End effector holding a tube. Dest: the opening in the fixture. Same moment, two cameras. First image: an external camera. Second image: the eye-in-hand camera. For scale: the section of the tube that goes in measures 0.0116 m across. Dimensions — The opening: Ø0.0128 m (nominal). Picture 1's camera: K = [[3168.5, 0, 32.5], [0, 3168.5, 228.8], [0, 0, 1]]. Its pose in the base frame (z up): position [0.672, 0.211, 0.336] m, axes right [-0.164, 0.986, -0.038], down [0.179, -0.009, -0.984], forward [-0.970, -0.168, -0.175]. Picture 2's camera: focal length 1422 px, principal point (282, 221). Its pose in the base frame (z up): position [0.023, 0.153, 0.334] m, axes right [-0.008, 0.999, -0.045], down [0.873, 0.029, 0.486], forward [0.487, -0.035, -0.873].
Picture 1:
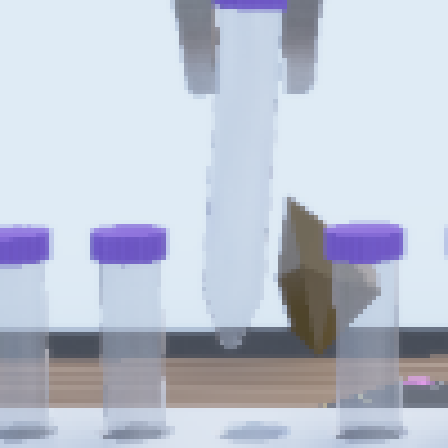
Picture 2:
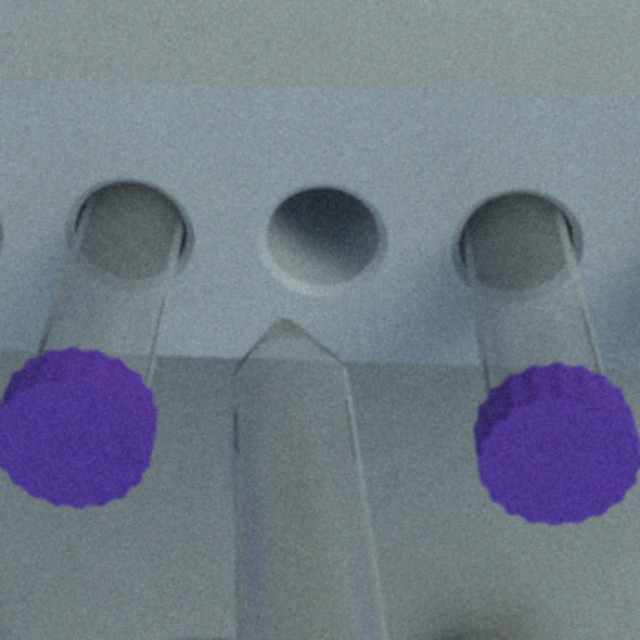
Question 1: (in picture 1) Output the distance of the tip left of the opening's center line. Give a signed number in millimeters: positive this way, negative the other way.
3.7
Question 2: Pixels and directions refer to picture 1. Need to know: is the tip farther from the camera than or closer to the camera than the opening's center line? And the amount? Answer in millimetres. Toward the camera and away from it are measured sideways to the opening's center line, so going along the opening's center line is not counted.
0.8 mm closer
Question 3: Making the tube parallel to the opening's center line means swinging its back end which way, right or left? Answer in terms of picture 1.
left
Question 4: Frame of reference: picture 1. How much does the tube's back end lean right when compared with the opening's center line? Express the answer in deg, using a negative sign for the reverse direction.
5
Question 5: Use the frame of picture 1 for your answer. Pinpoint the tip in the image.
(229, 347)
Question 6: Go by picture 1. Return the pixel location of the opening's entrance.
(251, 431)
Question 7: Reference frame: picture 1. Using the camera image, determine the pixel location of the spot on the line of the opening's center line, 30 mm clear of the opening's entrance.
(247, 272)
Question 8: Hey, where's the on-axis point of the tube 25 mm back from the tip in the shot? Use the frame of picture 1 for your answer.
(237, 213)
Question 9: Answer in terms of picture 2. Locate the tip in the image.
(284, 329)
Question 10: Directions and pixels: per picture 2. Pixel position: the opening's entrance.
(322, 241)
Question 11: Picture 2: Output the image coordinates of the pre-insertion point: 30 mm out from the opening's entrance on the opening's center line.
(316, 401)
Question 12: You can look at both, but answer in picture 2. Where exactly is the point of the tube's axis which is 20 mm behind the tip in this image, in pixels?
(294, 450)
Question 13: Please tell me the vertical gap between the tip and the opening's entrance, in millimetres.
16.2
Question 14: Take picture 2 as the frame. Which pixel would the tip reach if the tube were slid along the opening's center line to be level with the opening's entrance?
(290, 249)
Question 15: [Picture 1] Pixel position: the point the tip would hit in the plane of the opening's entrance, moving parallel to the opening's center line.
(231, 432)
